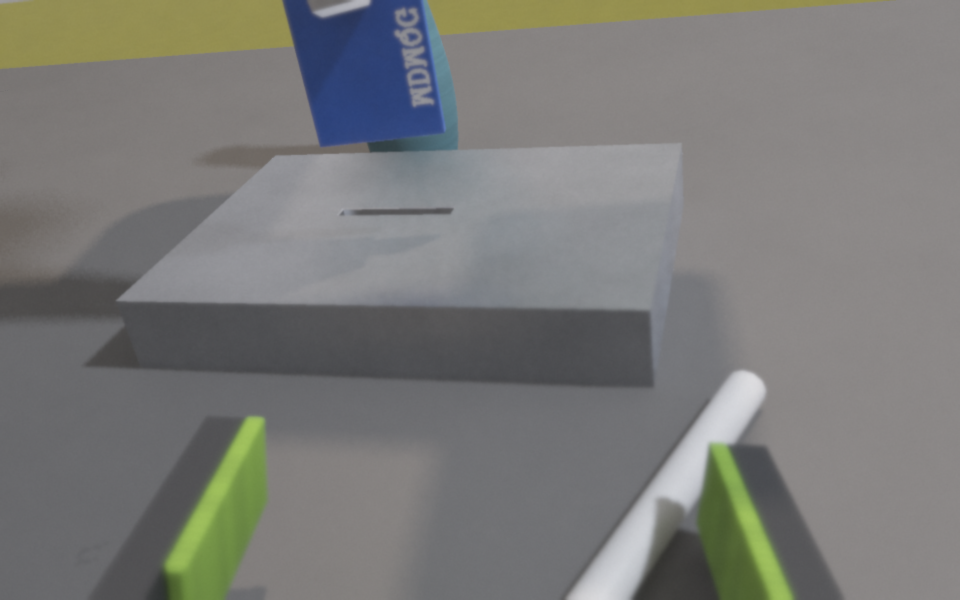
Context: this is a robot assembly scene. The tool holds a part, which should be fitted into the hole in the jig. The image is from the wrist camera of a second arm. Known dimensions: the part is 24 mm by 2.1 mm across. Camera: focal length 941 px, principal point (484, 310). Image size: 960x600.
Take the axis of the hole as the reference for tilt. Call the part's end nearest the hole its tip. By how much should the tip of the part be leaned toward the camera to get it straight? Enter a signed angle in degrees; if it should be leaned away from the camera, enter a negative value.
3.2°

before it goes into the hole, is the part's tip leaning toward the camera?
no

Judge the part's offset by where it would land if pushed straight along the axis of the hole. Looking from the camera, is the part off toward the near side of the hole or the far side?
Near side

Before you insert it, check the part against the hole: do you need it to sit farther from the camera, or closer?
Farther

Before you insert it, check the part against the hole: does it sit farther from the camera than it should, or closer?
Closer

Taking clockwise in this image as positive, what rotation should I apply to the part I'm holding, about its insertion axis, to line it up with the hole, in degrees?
+10.9°

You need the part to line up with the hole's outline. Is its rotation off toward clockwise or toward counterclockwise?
It's off toward counterclockwise.

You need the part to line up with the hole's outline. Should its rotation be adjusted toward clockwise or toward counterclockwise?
It should be adjusted toward clockwise.
